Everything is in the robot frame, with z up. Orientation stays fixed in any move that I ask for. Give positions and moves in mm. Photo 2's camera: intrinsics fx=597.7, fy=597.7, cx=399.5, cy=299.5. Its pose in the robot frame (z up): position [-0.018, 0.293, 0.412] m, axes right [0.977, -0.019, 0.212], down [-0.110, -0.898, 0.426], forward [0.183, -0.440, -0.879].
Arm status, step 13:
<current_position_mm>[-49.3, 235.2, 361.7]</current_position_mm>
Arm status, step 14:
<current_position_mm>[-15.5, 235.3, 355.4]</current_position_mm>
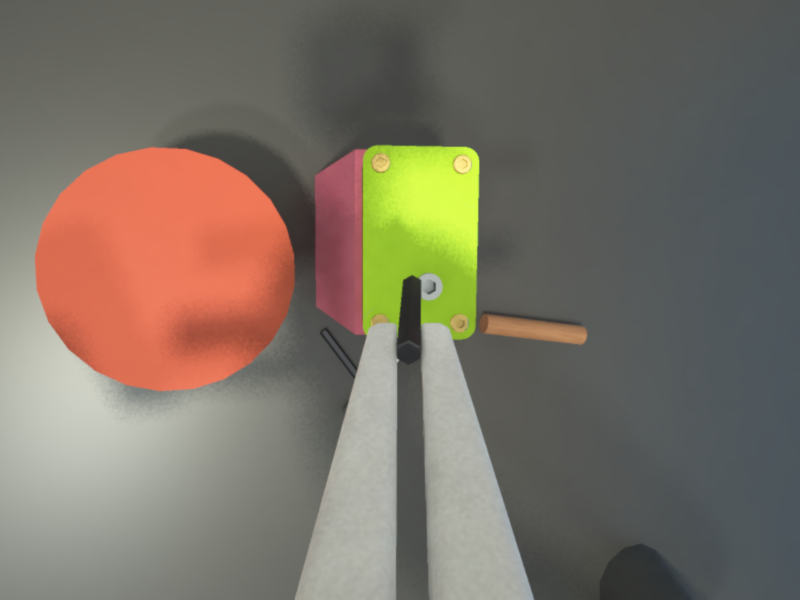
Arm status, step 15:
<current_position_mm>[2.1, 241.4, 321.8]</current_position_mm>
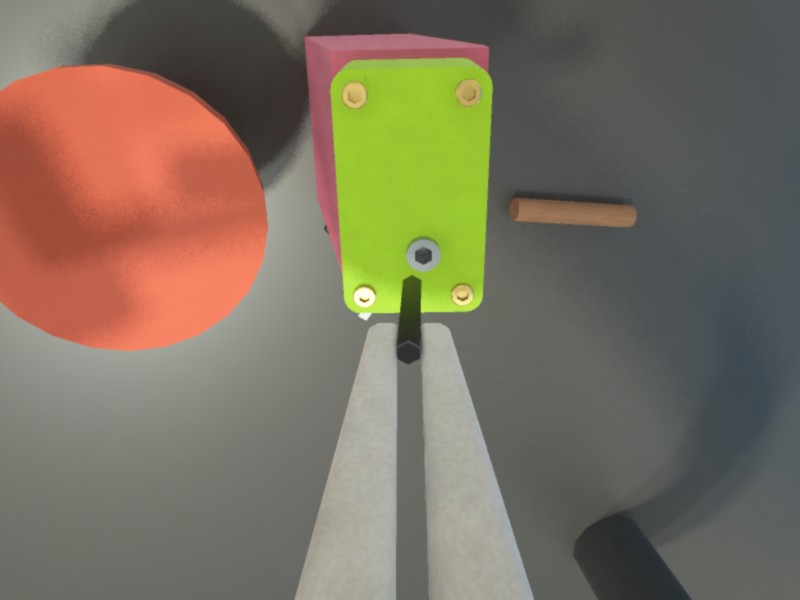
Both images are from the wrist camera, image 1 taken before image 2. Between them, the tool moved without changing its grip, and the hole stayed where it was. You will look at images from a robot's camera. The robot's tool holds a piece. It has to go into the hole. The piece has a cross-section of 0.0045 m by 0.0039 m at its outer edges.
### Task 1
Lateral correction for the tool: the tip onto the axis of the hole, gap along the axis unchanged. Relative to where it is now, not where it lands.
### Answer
[3.2, -3.8, 0.7]

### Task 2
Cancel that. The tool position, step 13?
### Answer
[-49.3, 235.2, 361.7]

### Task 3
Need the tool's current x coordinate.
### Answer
2.1
